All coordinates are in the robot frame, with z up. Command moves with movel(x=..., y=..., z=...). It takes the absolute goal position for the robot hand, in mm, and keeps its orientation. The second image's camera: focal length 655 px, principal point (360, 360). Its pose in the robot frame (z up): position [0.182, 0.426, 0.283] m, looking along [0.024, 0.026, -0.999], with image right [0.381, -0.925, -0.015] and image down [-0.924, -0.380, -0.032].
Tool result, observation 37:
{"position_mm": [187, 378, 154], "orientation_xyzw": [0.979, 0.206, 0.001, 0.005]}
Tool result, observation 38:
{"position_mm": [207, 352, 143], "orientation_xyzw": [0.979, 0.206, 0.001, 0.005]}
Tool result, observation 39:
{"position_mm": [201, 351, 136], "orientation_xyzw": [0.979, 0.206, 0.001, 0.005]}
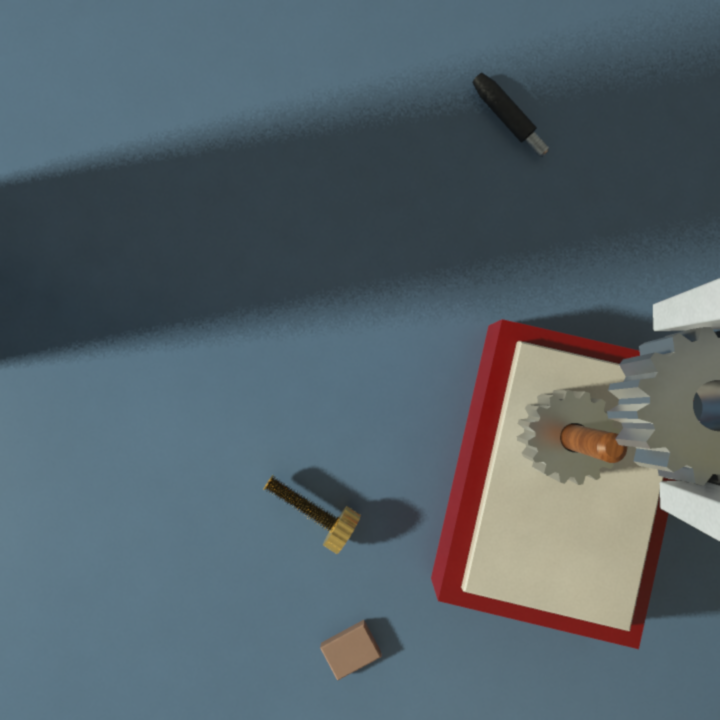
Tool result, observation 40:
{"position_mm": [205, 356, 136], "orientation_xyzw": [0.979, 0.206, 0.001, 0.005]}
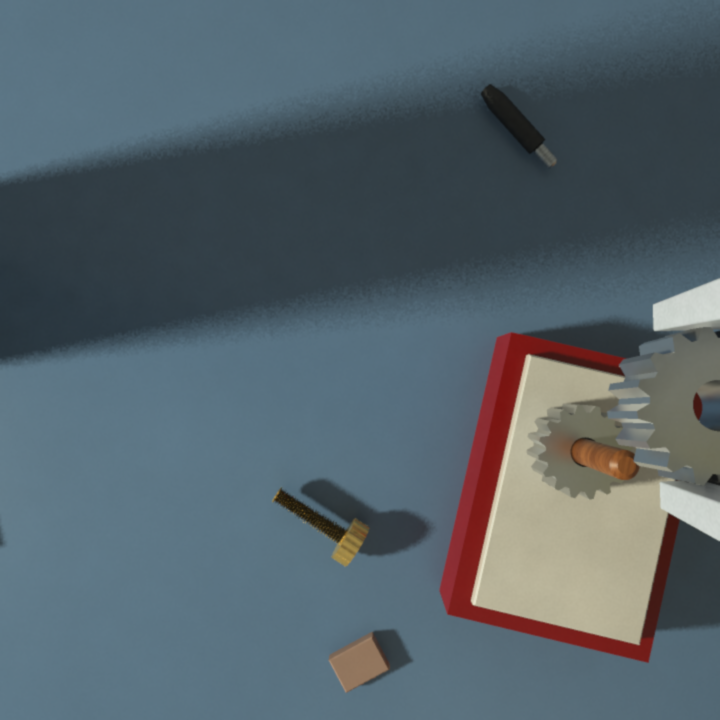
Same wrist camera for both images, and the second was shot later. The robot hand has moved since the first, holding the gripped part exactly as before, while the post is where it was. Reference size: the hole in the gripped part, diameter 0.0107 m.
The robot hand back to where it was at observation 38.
movel(x=207, y=352, z=143)
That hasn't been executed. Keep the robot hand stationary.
movel(x=205, y=356, z=136)
